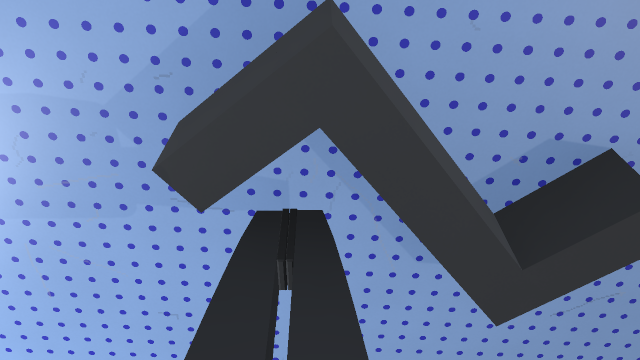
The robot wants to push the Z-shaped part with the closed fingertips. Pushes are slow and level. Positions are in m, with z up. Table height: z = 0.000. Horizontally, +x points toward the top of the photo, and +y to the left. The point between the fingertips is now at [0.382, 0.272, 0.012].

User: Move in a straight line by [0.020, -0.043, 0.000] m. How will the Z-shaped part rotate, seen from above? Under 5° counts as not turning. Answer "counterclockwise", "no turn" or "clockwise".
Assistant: no turn
